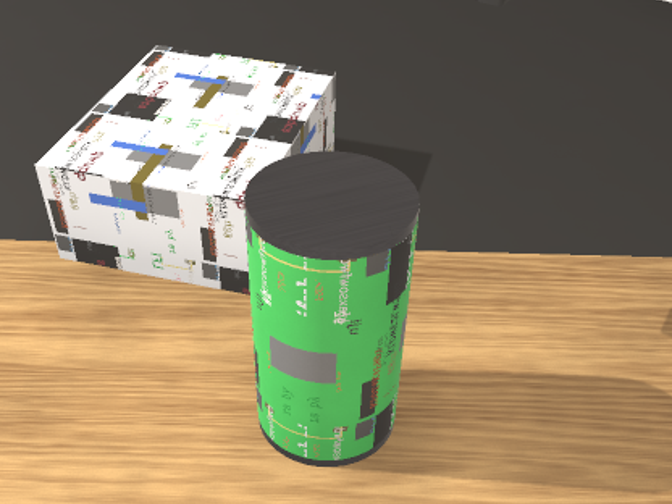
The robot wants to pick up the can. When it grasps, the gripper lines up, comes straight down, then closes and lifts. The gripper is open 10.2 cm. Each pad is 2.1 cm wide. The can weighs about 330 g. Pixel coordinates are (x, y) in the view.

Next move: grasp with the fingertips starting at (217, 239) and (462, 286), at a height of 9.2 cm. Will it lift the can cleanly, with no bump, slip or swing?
Yes
